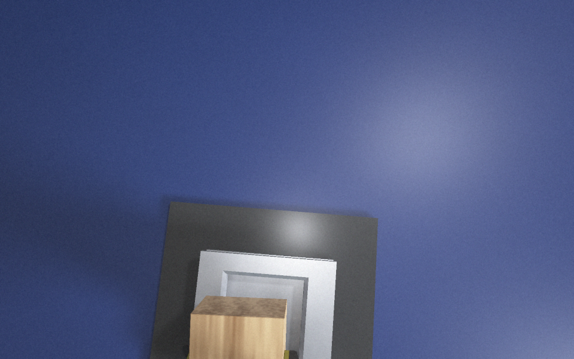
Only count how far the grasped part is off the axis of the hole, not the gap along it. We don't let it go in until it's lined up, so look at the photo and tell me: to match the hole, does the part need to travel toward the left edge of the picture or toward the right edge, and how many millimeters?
Toward the right edge, 6 mm

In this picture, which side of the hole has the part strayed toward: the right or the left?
It has strayed toward the left.

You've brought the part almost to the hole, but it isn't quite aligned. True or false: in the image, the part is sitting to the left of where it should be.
True

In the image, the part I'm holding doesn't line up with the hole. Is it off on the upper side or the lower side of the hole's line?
lower

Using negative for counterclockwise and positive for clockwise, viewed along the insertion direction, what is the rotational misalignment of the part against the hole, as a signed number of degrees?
-3°

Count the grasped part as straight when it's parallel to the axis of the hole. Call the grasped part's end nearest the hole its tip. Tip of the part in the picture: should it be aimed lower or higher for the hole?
lower

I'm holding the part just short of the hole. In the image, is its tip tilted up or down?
Up

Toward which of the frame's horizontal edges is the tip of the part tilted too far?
Toward the top edge

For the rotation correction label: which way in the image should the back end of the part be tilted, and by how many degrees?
Right, 3°
